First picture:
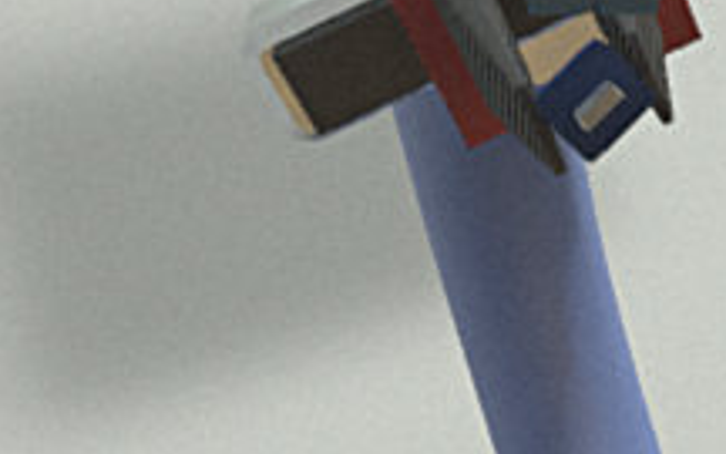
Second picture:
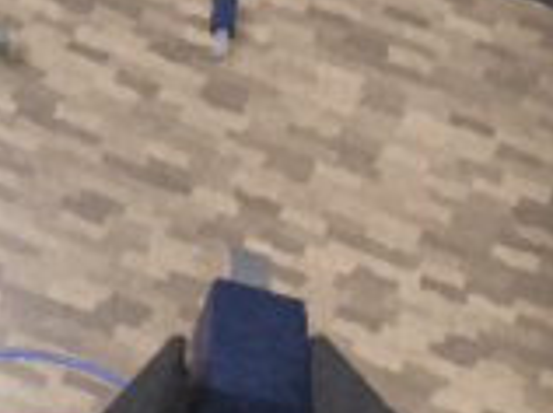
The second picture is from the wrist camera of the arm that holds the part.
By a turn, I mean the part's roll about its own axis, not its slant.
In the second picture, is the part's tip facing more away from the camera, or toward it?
away
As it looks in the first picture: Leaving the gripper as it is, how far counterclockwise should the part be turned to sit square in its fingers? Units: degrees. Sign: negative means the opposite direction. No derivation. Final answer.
-19
